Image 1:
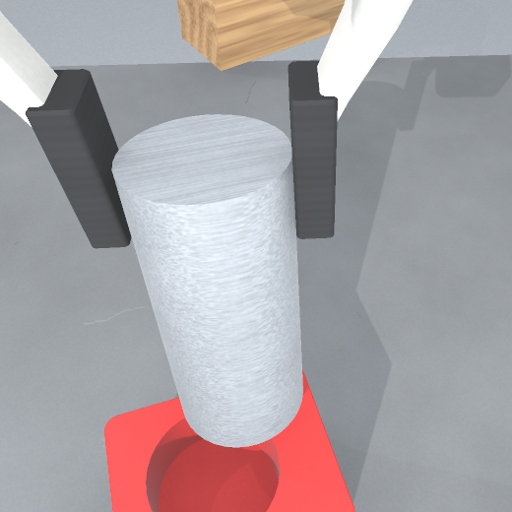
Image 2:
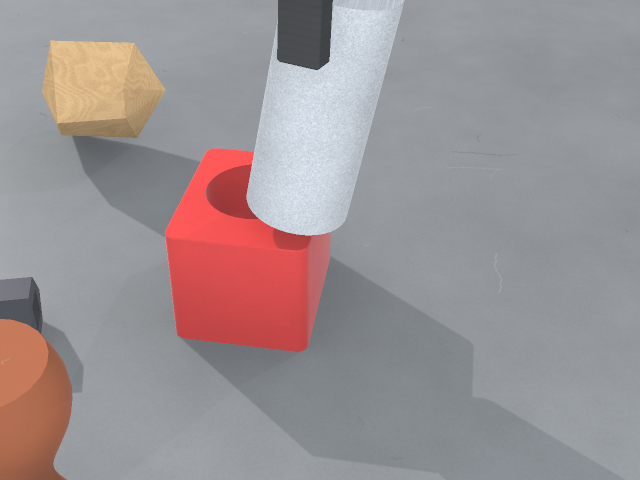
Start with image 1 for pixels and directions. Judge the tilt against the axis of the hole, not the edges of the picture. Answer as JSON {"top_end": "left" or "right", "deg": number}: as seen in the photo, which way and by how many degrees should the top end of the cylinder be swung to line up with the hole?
{"top_end": "right", "deg": 2}

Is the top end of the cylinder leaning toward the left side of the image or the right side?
Left side

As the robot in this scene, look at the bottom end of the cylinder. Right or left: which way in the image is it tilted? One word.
right

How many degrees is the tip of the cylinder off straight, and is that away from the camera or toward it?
10°, toward the camera

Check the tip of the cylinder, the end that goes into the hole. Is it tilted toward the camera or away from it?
Toward the camera

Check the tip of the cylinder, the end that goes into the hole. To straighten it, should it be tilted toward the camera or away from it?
Away from it

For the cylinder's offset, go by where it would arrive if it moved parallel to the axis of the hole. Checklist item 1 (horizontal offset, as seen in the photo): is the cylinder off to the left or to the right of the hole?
Right

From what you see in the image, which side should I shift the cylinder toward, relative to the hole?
The left

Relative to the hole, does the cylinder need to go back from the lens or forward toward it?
Forward toward the lens, 16.5 mm.

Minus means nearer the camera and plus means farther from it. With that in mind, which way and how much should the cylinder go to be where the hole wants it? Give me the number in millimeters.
-16.5 mm

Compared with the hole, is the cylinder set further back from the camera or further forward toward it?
Further back
